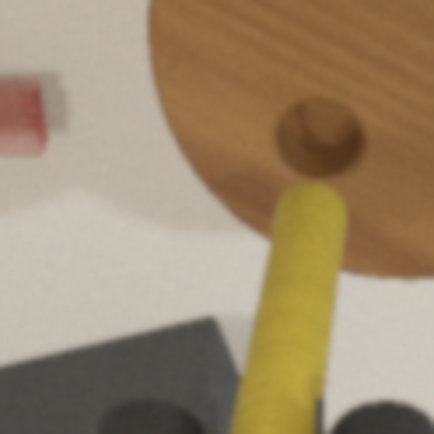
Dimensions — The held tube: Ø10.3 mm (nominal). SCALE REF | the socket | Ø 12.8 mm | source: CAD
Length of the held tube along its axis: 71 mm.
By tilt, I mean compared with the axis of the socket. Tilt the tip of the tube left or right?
Left

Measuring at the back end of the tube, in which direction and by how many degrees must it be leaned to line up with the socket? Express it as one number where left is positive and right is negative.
-3°

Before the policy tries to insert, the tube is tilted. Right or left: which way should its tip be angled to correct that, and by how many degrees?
Left, 3 degrees

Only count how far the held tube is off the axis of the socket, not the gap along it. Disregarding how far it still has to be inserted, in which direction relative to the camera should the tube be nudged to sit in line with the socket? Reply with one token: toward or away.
toward
